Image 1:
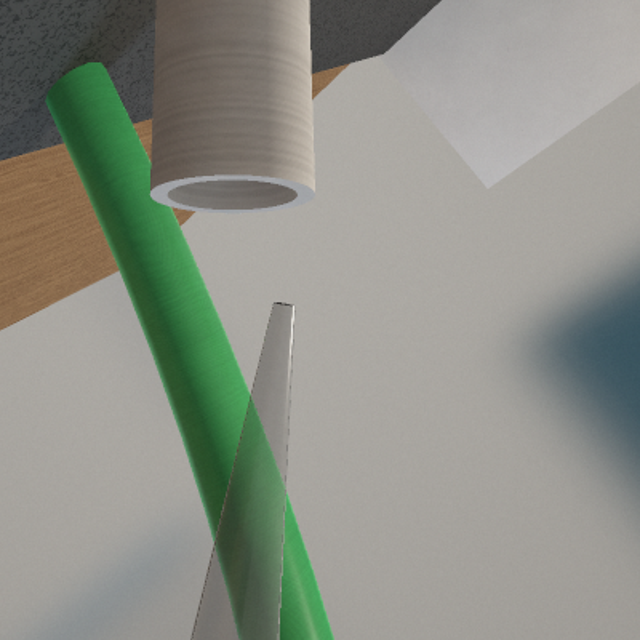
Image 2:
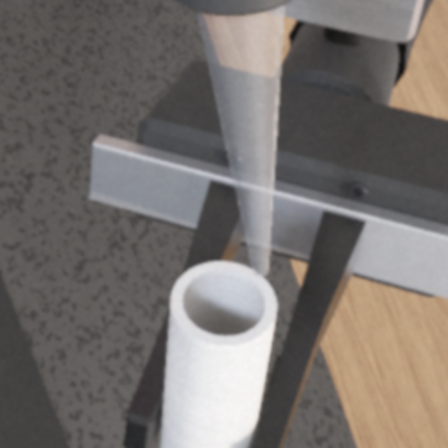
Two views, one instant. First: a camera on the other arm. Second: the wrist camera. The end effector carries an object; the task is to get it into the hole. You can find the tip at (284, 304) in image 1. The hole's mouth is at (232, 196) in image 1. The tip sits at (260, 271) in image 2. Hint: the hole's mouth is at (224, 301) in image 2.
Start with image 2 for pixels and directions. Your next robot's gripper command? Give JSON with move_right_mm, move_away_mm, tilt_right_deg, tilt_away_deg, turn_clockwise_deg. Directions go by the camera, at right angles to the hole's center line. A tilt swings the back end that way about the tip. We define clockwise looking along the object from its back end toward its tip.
{"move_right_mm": -5.2, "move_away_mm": 2.5, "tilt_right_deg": 9, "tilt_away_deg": -1, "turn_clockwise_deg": 0}
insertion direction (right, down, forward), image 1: [0.00, -0.96, 0.28]
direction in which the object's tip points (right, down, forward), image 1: [0.17, -0.95, 0.26]
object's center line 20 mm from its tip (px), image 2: (253, 172)
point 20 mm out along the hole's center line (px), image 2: (234, 215)
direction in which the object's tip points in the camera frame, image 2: [0.07, 0.84, 0.54]
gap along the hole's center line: 11.4 mm
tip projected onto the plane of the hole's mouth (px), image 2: (253, 318)
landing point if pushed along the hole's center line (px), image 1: (282, 199)
